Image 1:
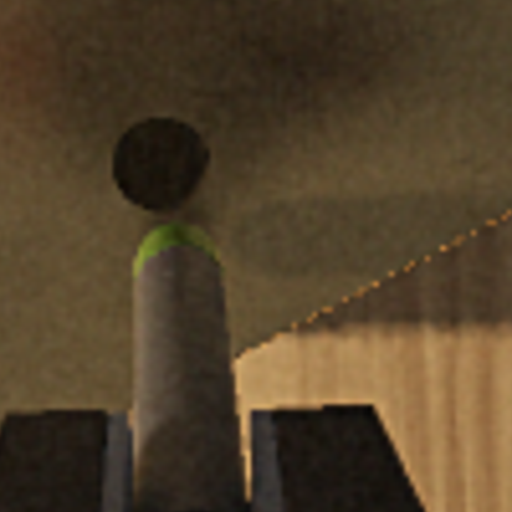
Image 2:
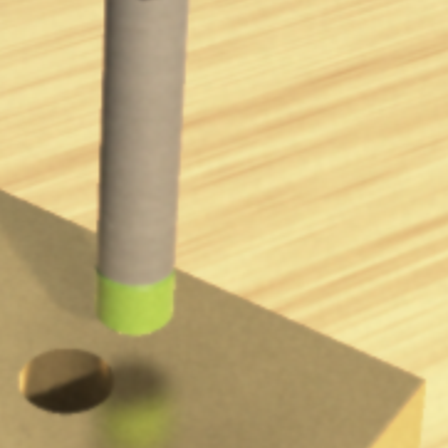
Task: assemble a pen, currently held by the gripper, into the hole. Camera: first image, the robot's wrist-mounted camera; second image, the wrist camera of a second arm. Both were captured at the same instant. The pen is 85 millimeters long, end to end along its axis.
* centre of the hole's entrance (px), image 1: (161, 165)
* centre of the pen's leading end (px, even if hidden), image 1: (178, 259)
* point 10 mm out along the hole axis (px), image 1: (160, 189)
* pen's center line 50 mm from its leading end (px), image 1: (188, 460)
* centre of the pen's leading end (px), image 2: (133, 314)
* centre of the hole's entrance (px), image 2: (66, 380)
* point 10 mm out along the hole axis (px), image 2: (66, 319)
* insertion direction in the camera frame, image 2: [-0.01, 0.91, 0.42]
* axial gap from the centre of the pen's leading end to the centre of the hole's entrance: 5.6 mm
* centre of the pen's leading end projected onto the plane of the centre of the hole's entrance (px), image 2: (132, 348)
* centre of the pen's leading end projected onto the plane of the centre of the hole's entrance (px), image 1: (178, 244)

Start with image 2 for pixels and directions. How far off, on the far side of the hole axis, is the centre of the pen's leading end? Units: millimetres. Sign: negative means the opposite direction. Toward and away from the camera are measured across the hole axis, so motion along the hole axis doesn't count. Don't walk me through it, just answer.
6.2

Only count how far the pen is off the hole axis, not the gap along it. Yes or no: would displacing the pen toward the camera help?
Yes

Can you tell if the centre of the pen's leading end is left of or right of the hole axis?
right

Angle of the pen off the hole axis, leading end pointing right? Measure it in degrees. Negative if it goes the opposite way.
-1

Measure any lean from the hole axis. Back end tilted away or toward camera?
away

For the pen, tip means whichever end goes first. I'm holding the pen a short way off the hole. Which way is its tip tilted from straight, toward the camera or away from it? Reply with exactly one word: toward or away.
toward
